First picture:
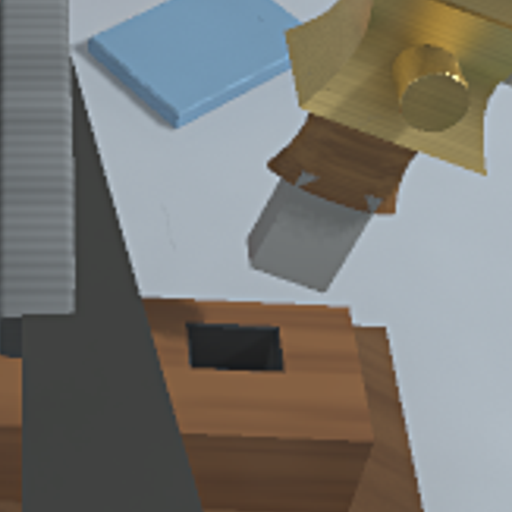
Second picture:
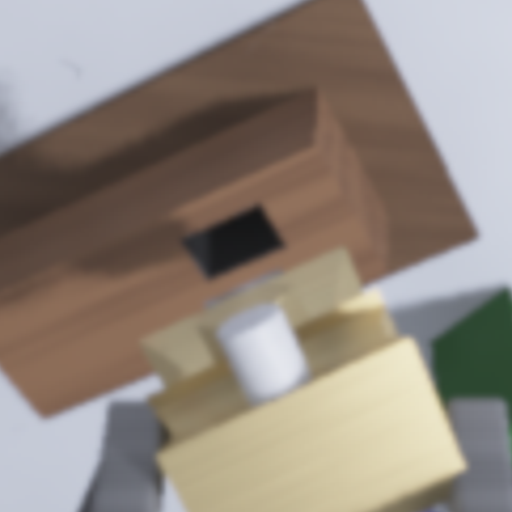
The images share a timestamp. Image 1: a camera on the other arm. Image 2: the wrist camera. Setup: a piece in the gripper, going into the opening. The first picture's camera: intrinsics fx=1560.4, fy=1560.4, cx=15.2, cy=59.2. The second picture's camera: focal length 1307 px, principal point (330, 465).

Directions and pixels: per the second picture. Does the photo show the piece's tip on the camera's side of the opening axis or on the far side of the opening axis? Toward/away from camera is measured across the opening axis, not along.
camera's side
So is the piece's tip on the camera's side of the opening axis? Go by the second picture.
yes
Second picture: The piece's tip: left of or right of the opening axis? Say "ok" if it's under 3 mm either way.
right
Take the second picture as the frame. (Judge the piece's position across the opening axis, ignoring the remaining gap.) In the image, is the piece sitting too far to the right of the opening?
Yes
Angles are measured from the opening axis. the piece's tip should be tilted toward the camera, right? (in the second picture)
yes
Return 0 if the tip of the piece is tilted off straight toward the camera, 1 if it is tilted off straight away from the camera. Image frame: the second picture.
1
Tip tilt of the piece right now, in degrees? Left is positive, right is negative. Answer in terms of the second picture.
+7°
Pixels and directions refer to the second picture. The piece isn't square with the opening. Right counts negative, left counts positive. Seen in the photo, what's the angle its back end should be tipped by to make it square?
7°
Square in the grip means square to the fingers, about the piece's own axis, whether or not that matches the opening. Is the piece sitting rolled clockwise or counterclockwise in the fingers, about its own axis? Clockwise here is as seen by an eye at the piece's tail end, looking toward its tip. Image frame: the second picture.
counterclockwise
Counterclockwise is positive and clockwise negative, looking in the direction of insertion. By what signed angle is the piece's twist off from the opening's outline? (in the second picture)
-5°
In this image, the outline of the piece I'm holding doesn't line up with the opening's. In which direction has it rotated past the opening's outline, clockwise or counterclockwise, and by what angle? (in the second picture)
Clockwise, 5°.
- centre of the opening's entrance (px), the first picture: (234, 347)
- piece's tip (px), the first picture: (284, 267)
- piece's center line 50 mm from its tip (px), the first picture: (420, 35)
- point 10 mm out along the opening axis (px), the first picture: (243, 313)
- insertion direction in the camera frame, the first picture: [-0.06, 0.74, 0.67]
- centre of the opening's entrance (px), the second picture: (233, 243)
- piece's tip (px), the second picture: (250, 304)
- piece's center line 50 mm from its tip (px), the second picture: (289, 399)
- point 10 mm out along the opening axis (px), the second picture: (229, 272)
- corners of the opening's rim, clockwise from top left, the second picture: (182, 240), (259, 205), (284, 246), (208, 279)
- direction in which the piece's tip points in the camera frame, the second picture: [-0.16, -0.38, 0.91]
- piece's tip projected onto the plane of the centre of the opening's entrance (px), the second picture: (258, 234)
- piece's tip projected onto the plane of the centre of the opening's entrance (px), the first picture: (262, 349)
